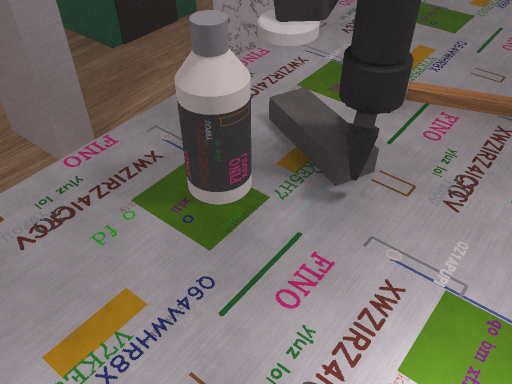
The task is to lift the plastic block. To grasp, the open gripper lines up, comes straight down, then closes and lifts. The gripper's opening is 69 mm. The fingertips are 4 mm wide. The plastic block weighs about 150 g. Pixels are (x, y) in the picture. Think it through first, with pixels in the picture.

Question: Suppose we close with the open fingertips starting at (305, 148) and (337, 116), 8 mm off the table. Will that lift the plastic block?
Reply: Way in: a finger hits the plastic block at (307, 133).
Answer: No
